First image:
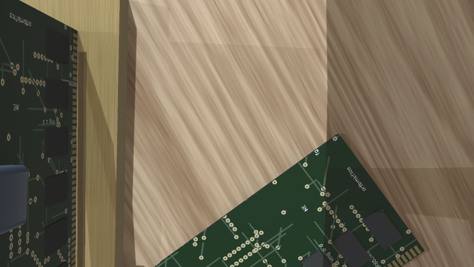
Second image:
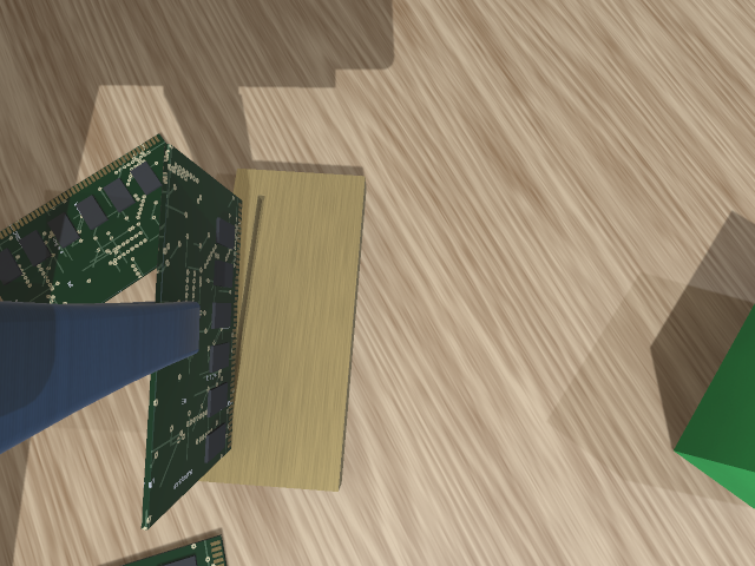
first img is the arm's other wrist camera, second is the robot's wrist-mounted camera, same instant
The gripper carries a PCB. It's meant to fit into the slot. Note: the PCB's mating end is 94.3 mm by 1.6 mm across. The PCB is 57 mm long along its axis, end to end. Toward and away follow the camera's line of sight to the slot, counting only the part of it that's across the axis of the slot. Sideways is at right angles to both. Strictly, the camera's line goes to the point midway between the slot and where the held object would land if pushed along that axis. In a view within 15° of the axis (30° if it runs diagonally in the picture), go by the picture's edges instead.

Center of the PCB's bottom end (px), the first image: [74, 172]
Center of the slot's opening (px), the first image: [81, 189]
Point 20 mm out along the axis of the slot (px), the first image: [59, 208]
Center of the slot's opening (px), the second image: [245, 304]
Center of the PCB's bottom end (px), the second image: [235, 321]
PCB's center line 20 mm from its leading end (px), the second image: [214, 323]
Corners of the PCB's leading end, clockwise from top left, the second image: [238, 206], [242, 206], [231, 442], [227, 441]
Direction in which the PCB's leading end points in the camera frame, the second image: [-0.01, 0.08, 1.00]
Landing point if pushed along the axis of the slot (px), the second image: [241, 324]
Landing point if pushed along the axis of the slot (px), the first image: [81, 167]

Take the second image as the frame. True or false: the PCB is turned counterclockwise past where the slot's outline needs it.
True

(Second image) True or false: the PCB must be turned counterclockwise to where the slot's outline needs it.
False

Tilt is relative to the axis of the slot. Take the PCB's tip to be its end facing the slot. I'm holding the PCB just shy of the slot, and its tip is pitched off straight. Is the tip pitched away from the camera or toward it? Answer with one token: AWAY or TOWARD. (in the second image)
AWAY

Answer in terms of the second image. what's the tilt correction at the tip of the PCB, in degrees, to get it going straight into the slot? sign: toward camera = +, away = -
+4°

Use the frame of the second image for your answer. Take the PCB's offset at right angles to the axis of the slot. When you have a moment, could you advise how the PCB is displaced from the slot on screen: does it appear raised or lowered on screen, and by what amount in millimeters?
Lowered, 7.7 mm

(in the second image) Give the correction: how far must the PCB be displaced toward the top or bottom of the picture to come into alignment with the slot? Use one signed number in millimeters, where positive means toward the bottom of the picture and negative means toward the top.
-7.7 mm

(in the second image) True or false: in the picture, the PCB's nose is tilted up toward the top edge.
True

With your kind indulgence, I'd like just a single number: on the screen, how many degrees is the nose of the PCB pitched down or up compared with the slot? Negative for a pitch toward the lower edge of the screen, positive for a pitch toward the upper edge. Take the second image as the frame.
+8°

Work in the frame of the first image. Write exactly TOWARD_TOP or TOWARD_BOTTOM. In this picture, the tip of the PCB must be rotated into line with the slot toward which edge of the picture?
TOWARD_TOP

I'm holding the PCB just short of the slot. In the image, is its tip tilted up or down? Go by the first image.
Down

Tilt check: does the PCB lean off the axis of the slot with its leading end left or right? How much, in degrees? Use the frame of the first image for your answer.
Right, 1°

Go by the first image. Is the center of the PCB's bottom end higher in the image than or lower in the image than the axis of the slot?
Higher

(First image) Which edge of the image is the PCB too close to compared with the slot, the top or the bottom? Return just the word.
top
